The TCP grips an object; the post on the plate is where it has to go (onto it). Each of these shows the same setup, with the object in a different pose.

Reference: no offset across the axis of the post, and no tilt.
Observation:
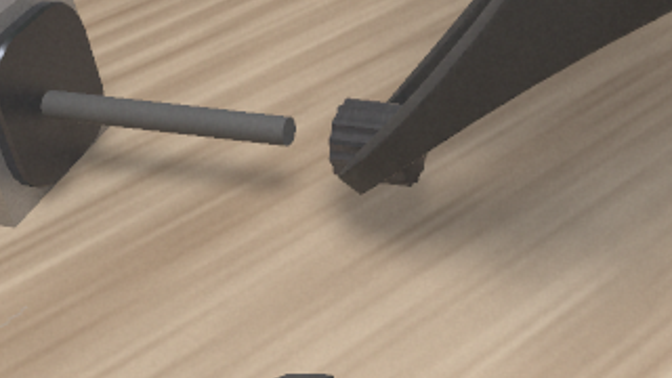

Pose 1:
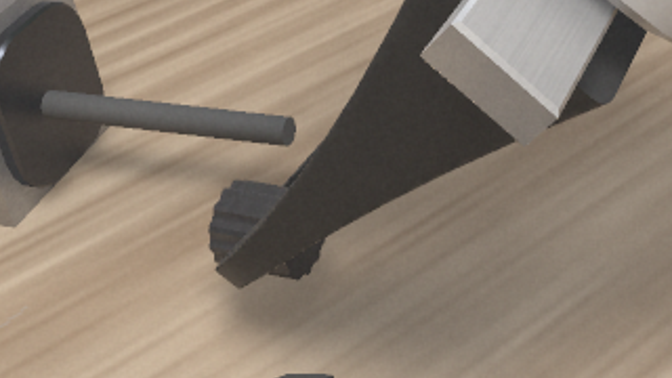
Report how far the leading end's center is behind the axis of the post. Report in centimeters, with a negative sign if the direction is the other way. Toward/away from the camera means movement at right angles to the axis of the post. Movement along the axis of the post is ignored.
-1.75

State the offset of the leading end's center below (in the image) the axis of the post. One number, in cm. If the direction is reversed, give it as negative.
+1.65
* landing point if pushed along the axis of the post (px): [229, 221]
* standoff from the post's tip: 0.07 cm

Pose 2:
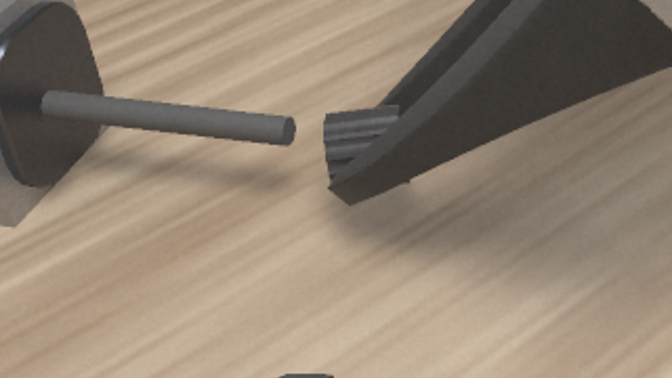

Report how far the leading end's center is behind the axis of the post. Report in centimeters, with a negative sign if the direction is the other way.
+0.21

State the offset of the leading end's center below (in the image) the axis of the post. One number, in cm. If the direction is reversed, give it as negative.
+0.29
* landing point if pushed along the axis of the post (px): [292, 148]
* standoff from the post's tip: 0.76 cm

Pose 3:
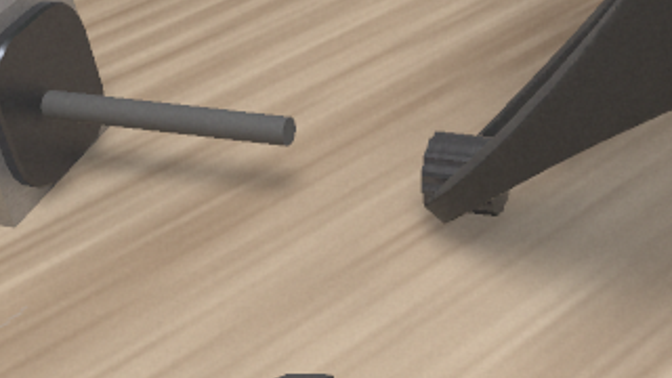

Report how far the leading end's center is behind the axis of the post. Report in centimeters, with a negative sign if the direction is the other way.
+1.10

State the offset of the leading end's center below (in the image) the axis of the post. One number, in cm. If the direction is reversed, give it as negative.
+0.38
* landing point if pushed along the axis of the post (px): [311, 155]
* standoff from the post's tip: 2.40 cm

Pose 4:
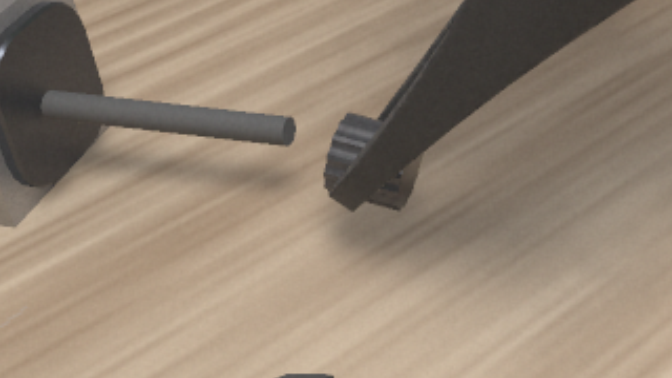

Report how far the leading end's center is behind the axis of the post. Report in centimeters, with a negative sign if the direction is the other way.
-0.31

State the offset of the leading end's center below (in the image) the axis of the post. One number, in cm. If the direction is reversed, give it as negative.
+0.25
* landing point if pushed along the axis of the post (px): [279, 144]
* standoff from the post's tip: 1.11 cm

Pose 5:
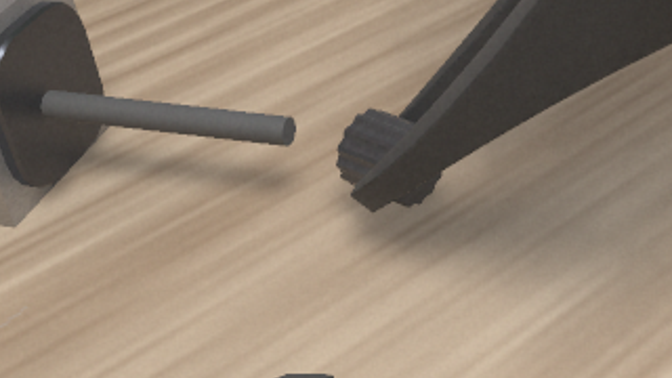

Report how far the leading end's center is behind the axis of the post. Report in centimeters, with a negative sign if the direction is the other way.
+0.43

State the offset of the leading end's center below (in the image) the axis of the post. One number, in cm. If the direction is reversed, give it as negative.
+0.11
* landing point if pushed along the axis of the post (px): [298, 138]
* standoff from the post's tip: 1.26 cm

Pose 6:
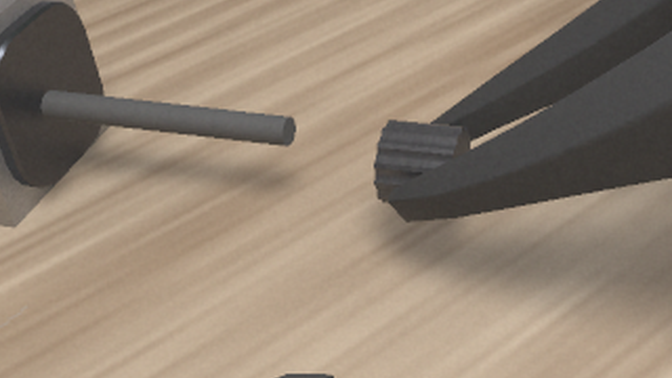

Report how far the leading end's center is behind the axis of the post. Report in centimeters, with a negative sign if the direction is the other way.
-0.44

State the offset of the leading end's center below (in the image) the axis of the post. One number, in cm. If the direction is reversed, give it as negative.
+0.31
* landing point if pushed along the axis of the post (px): [276, 147]
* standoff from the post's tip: 2.05 cm

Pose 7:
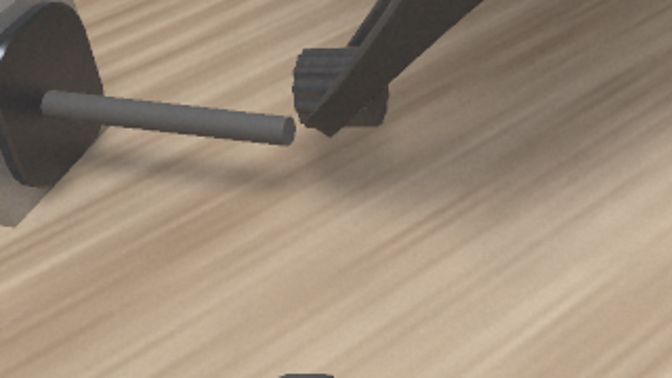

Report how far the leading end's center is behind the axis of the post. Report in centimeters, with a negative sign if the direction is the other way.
+0.29

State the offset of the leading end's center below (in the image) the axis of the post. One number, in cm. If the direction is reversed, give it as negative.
-0.82
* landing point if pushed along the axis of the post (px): [301, 87]
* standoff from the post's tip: 0.11 cm
